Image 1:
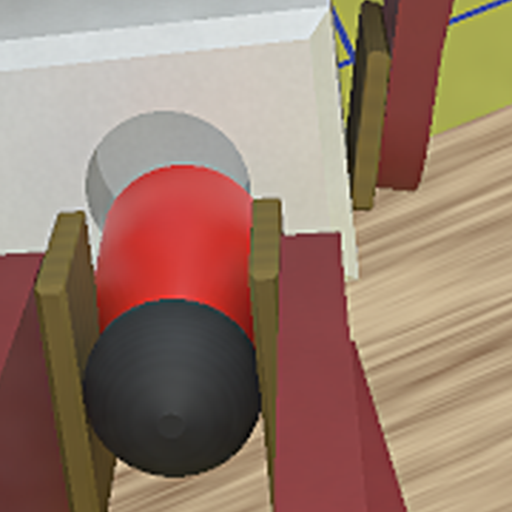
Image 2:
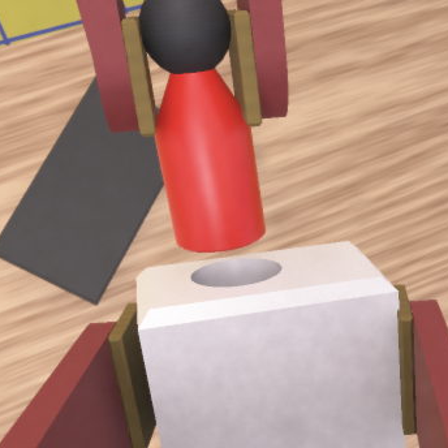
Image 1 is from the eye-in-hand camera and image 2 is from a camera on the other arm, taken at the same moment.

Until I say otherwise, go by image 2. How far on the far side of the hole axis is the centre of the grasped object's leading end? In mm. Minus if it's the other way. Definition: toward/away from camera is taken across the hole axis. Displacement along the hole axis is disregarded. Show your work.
Image 2: leading end at [221, 238], hole at [236, 272]
Image 1: leading end at [185, 243], hole at [168, 190]
Let g be the gap along the axis, d the offset away from image 2's camera, and s the offset to the right in image 2
s ≈ -1.7 mm
In image 2 it looks 5.9 mm out along the axis: 0.96 g + 0.29 d = 5.9
In image 1 it looks 4.4 mm out along the axis: 0.35 g + 0.91 d + 0.22 s = 4.4
Solving: g = 5.2 mm, d = 3.3 mm
Answer: 3.3

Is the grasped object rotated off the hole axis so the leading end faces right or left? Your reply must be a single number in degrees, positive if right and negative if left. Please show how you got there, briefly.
Leading end at [221, 238]
30 mm back along its center line: [188, 47]
If it were straight, that would be at [194, 46]
The difference has a component of 5.6 px left
At about 6.67 px/mm, that's 5.6 / 6.67 = 0.8 mm
Its tail end leans asin(0.8 / 30) = 2° that way, so its leading end points right
Answer: 2

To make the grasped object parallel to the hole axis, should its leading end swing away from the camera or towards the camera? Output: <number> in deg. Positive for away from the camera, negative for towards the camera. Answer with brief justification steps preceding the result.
If it were straight, the grasped object would be seen about 75° from end-on
It's seen about 73° from end-on
Its tail end leans 75 - 73 = 2° towards the camera, so its leading end points away from the camera
Answer: -2
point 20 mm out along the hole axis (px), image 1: [153, 274]
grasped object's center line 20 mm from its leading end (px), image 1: [179, 325]
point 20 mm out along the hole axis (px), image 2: [219, 150]
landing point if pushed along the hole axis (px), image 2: [225, 267]
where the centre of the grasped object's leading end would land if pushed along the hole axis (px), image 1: [188, 222]

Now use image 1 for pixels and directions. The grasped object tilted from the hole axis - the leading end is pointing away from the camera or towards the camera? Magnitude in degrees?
3° away

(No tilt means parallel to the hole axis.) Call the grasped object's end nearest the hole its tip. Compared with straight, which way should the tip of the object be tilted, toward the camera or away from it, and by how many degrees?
Toward the camera, 3°
